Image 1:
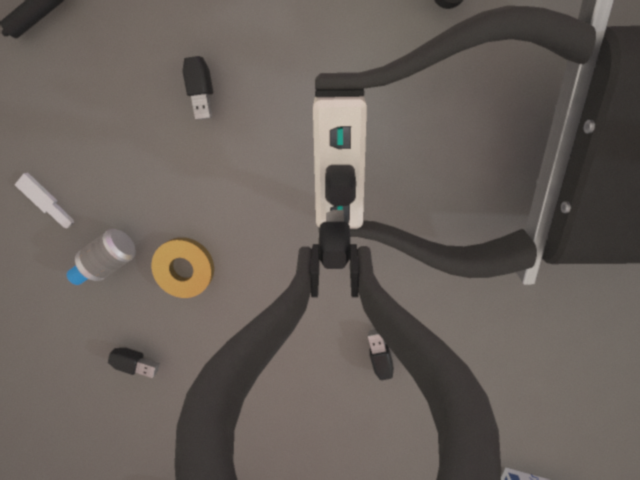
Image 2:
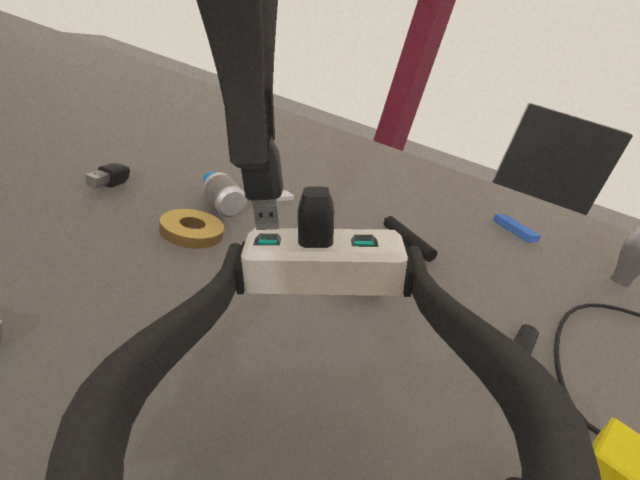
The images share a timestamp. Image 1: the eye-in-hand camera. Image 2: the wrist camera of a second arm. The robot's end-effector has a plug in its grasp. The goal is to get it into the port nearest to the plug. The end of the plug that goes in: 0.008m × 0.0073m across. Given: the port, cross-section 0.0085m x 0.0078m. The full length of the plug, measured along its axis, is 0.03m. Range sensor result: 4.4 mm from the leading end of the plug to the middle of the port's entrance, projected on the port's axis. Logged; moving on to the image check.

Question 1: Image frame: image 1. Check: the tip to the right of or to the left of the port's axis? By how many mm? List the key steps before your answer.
Tip at [334, 218], port at [340, 214]
Gap along the axis ≈ 4.4 mm
Pushed straight in, it lands at [334, 213]
Its miss has a component of 5.1 px left
Scale that way ≈ 2.31 px/mm
Offset = 5.1 / 2.31 = 2.2 mm
Final answer: 2.2 mm left

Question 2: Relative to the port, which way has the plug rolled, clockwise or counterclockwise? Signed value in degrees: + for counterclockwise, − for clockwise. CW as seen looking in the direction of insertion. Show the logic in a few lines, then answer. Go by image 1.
Across its tip, its midline runs from [326, 218] to [343, 217]
Matched to the port, that would run from [326, 218] to [343, 217]
So it's rolled about 0°
Final answer: 0

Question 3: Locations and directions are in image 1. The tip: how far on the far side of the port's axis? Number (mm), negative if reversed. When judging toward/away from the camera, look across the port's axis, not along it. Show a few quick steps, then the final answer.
Image 1: tip at [334, 218], port at [340, 214]
Image 2: tip at [269, 225], port at [267, 239]
Let g be the gap along the axis, d the offset away from image 1's camera, and s the offset to the right in image 1
s ≈ -2.2 mm
In image 1 it looks 1.5 mm out along the axis: 0.45 g + 0.89 d + 0.01 s = 1.5
In image 2 it looks 4.9 mm out along the axis: 0.87 g + 0.06 d - 0.48 s = 4.9
Solving: g = 4.5 mm, d = -0.5 mm
Final answer: -0.5

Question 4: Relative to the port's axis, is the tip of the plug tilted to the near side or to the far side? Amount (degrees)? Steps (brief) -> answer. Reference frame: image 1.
If it were straight, the plug would be seen about 27° from end-on
It's seen about 31° from end-on
Its tail end leans 31 - 27 = 4° to the far side, so its tip points to the near side
Final answer: 4° to the near side

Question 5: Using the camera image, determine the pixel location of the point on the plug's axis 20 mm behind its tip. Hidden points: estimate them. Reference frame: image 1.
[334, 244]

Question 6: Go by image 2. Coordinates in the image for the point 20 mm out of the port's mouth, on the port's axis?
[264, 185]

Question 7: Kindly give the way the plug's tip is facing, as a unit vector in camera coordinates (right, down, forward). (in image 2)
[0.07, 0.87, 0.50]

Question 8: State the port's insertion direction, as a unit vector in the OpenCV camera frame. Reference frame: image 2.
[0.00, 0.86, 0.51]

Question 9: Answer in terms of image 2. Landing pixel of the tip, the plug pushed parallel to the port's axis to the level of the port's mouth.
[269, 236]
